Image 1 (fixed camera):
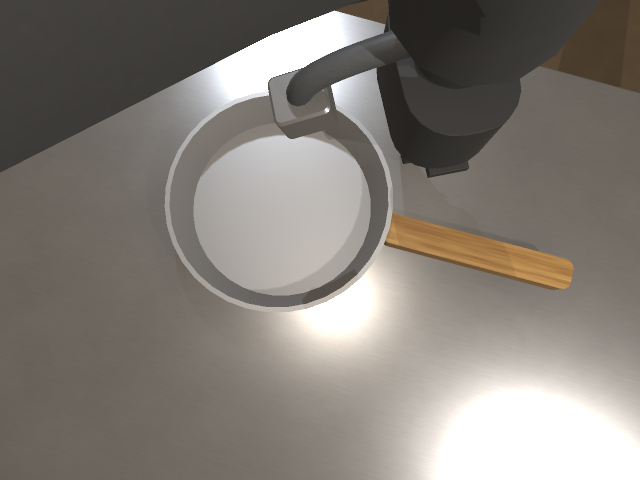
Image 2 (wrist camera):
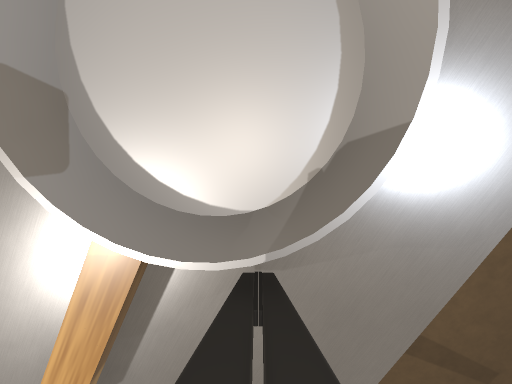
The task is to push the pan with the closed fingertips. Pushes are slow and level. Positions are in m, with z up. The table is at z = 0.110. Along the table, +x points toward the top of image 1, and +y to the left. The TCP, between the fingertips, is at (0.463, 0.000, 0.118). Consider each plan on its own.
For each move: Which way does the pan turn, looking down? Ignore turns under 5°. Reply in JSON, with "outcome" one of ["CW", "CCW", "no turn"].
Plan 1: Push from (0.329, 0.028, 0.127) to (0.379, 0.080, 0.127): {"outcome": "CW"}
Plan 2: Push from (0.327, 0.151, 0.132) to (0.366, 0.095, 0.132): {"outcome": "CCW"}
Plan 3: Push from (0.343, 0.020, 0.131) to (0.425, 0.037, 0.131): {"outcome": "CCW"}
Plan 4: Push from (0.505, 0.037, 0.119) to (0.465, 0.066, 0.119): {"outcome": "no turn"}
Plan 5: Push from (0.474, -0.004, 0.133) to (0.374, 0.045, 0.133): {"outcome": "CW"}
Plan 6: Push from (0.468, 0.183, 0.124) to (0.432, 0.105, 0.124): {"outcome": "no turn"}
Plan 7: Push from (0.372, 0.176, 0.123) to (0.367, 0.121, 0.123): {"outcome": "CCW"}
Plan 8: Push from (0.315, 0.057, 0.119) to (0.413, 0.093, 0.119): {"outcome": "CW"}
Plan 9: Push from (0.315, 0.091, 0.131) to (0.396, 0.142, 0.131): {"outcome": "CW"}
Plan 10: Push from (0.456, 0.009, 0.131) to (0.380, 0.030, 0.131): {"outcome": "CW"}
